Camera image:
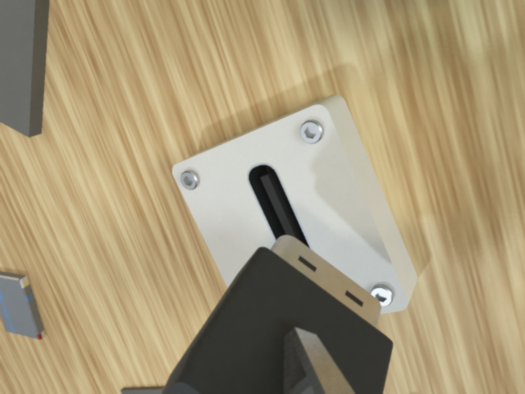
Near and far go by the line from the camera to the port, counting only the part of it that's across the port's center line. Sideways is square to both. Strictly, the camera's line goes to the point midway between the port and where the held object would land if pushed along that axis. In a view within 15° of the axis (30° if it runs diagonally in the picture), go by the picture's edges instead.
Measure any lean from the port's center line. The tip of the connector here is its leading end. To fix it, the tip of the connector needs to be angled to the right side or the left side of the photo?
It needs to be angled to the right side.

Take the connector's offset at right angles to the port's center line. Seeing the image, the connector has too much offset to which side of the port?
The right

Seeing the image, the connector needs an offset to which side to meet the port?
The left

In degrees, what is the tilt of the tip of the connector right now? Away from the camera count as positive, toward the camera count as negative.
-3.9°

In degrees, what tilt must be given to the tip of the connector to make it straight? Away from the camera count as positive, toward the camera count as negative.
+3.9°

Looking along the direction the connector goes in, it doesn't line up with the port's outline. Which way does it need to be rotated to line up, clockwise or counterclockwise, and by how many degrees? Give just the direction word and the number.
clockwise 29.3
